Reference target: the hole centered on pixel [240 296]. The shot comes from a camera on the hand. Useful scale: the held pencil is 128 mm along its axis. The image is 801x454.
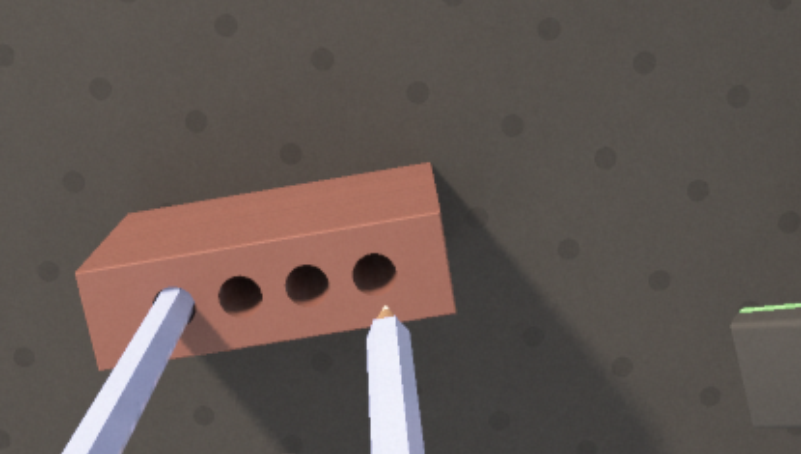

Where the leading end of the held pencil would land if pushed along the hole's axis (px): x=385, y=297
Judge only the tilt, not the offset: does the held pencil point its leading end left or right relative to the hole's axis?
Left
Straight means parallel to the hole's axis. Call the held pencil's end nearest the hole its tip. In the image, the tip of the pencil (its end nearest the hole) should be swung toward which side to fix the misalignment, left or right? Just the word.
right
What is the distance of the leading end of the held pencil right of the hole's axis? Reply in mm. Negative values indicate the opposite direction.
28.0
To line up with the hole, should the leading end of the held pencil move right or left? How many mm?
Left, 28.0 mm
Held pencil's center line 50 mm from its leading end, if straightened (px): x=386, y=406
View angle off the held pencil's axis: 22 degrees
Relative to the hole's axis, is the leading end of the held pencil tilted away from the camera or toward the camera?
Toward
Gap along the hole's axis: 7.2 mm
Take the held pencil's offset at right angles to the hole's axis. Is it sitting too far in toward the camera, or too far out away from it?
Too far in toward the camera
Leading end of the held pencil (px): x=385, y=308
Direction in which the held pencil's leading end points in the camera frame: [-0.01, -0.35, 0.94]
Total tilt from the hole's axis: 5 degrees
